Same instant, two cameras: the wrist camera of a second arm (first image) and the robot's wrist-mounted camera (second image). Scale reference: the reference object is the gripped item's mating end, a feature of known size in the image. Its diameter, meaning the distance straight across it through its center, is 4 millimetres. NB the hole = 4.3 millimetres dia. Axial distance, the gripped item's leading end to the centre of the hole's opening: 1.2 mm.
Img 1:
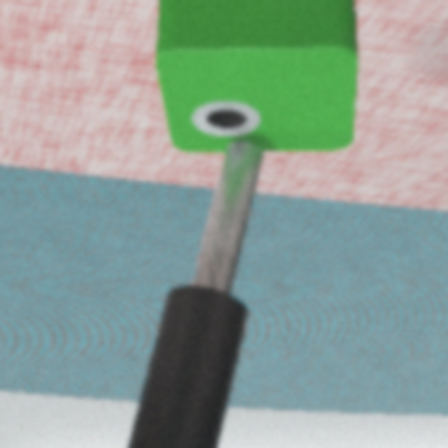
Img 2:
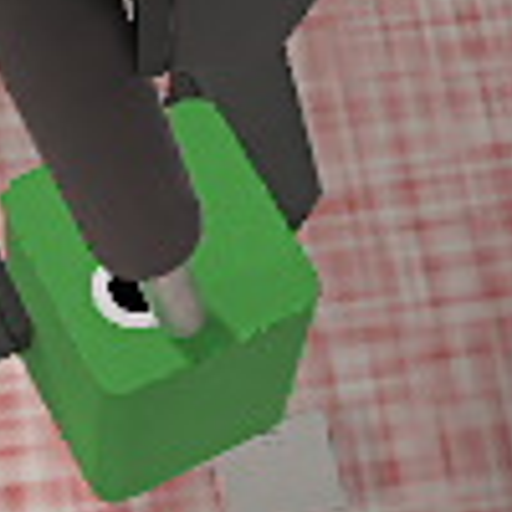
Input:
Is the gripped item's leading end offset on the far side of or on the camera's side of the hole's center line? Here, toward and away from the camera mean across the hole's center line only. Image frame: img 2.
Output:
Camera's side
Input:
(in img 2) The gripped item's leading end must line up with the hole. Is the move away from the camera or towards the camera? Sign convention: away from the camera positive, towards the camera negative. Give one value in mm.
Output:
2
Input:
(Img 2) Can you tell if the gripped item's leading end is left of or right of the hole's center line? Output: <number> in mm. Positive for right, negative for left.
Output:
4
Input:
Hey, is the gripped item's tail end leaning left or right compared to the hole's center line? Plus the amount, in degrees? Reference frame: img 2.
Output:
11° left
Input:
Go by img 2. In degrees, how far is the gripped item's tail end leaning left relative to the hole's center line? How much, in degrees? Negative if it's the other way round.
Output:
11
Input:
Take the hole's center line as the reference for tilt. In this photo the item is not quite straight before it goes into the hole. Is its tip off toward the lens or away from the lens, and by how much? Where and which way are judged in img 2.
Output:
Away from the lens, 3°
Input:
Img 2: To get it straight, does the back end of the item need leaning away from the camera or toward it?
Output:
Away from the camera
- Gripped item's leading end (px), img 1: (246, 147)
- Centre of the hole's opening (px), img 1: (226, 118)
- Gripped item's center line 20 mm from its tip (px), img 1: (203, 323)
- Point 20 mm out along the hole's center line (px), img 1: (222, 306)
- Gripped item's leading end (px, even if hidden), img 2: (182, 314)
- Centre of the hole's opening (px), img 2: (136, 287)
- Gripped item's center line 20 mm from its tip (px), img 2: (138, 213)
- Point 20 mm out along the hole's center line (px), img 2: (145, 174)
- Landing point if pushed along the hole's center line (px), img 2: (181, 320)
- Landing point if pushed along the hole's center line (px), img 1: (246, 137)
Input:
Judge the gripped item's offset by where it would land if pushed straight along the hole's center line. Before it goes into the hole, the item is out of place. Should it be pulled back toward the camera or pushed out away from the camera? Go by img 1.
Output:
Pulled back
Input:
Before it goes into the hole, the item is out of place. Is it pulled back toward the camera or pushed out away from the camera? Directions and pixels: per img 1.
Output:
Pushed out
